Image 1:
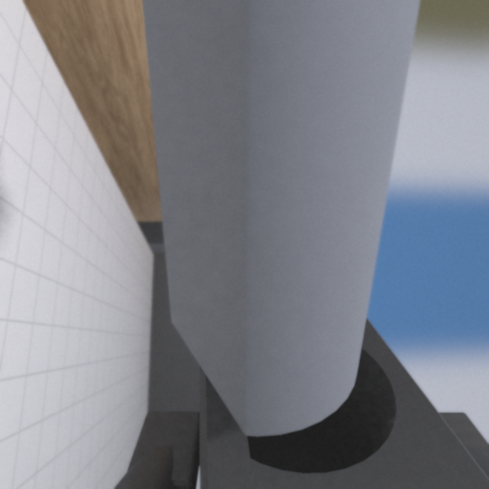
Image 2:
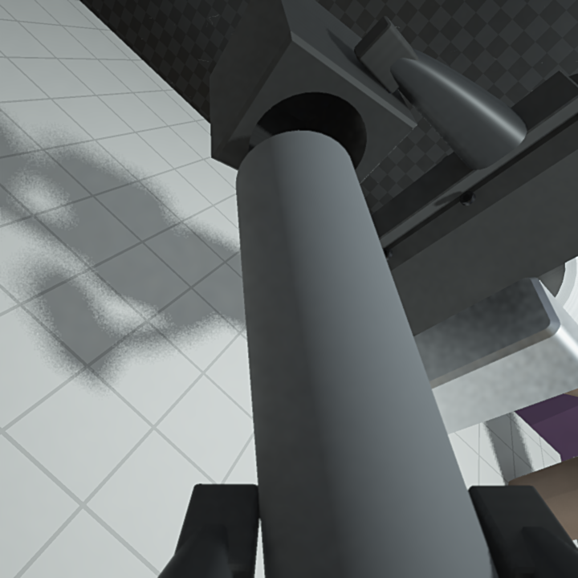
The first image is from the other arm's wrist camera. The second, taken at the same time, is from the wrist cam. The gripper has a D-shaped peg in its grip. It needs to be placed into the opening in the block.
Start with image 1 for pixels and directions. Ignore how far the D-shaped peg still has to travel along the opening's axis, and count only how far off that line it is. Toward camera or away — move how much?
1 mm away from the camera.
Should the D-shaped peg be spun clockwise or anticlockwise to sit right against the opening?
clockwise
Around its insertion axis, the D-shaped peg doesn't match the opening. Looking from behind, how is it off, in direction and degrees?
Counter-clockwise by 23°
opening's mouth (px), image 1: (293, 378)
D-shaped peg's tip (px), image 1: (253, 346)
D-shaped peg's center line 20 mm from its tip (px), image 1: (255, 235)
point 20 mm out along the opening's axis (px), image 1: (301, 278)
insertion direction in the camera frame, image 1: [0.00, 0.92, 0.39]
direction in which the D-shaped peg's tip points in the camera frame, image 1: [0.00, 0.92, 0.39]
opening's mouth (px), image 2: (308, 150)
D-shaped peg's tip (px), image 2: (295, 184)
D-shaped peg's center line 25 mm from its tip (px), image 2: (308, 249)
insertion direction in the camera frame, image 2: [-0.12, -0.79, 0.59]
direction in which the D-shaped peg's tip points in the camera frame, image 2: [-0.12, -0.79, 0.59]
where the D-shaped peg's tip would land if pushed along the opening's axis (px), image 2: (291, 168)
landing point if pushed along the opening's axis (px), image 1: (252, 380)
